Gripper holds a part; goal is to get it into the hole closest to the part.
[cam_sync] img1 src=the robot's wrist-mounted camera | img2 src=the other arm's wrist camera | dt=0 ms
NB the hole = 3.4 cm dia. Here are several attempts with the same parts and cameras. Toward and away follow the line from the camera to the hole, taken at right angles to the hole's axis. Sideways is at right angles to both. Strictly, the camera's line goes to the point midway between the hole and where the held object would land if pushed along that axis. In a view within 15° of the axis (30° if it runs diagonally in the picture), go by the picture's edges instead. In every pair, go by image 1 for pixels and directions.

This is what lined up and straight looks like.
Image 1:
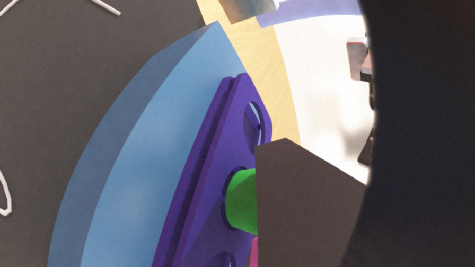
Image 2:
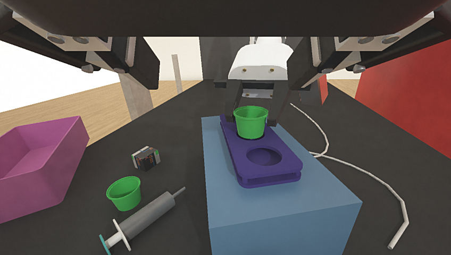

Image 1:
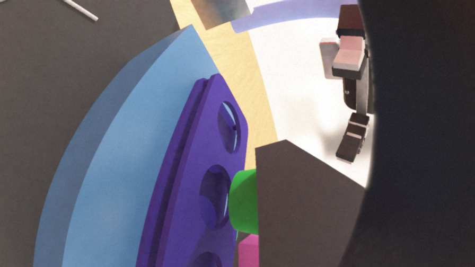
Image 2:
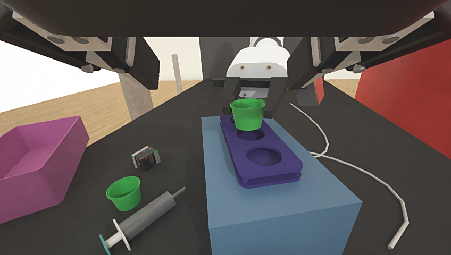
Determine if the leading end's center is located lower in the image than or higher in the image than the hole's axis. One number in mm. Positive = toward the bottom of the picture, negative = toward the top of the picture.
1.2

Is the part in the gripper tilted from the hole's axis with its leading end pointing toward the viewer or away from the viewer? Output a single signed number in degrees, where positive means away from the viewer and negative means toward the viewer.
-2

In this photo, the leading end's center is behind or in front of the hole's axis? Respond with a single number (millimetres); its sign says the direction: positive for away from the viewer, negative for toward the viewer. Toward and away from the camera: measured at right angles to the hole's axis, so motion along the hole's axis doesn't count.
2.4

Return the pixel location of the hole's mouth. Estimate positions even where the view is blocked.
[218, 197]

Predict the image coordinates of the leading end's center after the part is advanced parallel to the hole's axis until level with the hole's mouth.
[221, 200]

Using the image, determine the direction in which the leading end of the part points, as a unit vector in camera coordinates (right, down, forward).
[-0.93, 0.09, 0.36]
